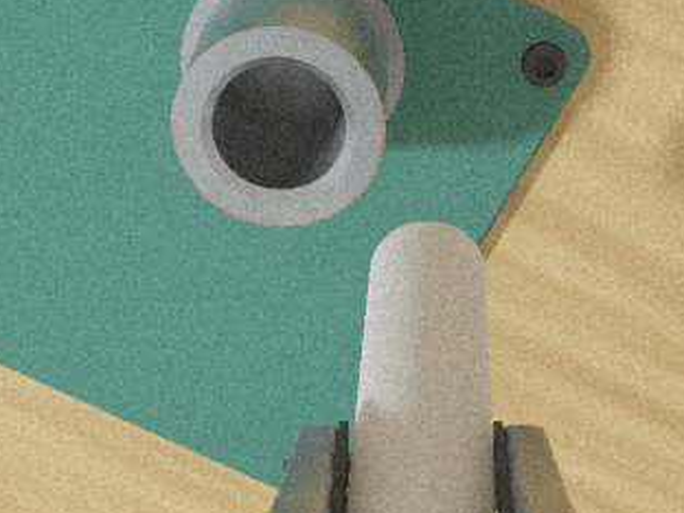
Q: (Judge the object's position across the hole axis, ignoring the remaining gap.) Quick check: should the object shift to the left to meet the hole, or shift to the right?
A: It should shift to the left.
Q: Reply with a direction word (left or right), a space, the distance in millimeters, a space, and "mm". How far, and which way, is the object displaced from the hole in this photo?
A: right 18.0 mm
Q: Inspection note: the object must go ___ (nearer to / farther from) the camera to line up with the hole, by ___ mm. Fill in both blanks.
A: Nearer to, 12.5 mm
